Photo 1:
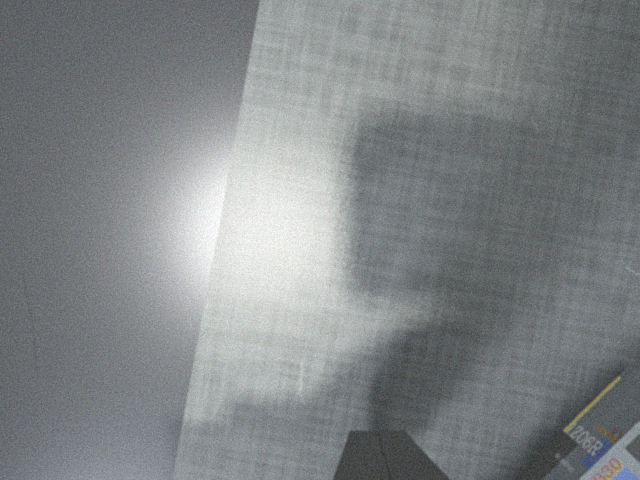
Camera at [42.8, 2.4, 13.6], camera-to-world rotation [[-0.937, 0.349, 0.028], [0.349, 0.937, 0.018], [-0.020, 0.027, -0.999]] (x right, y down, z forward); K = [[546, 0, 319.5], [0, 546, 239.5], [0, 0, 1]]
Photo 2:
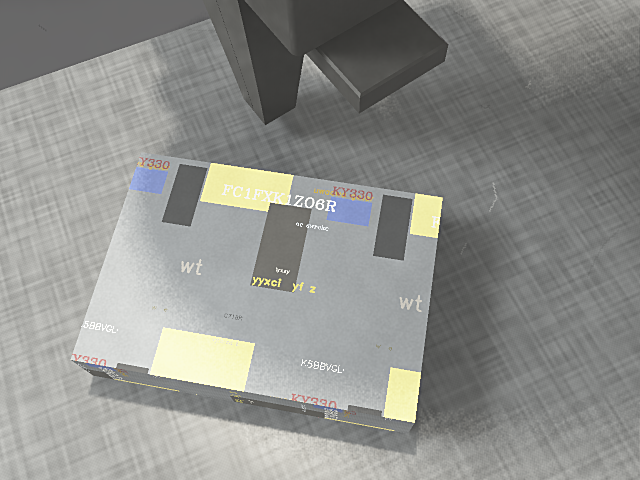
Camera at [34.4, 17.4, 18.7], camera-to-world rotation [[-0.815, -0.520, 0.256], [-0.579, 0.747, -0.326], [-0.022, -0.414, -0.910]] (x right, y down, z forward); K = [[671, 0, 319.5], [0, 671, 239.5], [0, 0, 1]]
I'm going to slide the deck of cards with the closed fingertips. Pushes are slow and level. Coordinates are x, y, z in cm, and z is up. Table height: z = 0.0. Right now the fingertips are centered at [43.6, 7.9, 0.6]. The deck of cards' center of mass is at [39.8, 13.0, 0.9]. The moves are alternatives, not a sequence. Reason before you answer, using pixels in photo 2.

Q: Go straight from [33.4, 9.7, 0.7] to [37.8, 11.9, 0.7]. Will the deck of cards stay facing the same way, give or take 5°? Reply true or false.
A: Center of mass: [268, 286]
Path: [523, 320] to [347, 297]
The line of the push goes through the center of mass.
That leaves almost no lever to turn it.
Answer: true

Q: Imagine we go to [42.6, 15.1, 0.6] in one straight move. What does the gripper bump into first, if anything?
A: Path of the gripper's tip: [269, 104] to [144, 294]
Height above the table: 0.6 cm to 0.6 cm
After 2.2 cm, a finger hits the deck of cards at [224, 166].
Answer: The deck of cards

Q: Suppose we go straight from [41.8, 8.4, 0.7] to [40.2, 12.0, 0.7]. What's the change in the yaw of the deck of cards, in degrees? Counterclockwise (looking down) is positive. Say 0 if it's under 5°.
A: Center of mass: [268, 286]
Path: [304, 141] to [278, 255]
Looking along the push, its line passes 0.1 cm left of the center of mass.
That leaves almost no lever to turn it.
Answer: 0

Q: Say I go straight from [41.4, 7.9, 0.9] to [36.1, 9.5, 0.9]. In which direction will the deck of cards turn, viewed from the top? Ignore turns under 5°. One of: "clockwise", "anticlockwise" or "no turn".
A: Center of mass: [268, 286]
Path: [326, 133] to [442, 260]
Looking along the push, its line passes 4.4 cm left of the center of mass.
Pushing on the left turns it clockwise.
Answer: clockwise
